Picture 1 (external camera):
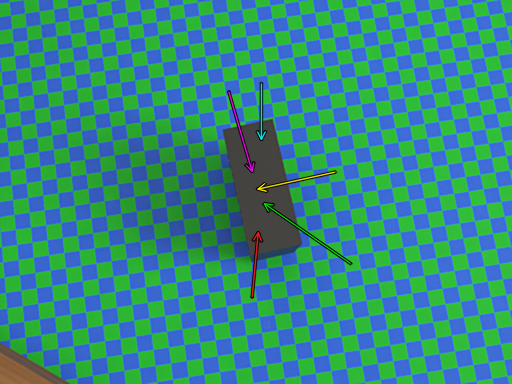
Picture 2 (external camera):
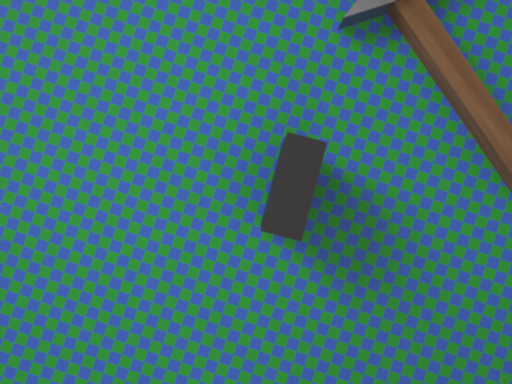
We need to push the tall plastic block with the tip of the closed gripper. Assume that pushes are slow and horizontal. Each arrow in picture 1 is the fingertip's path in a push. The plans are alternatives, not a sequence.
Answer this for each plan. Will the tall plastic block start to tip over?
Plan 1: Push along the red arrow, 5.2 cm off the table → No
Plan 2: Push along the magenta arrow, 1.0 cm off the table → No
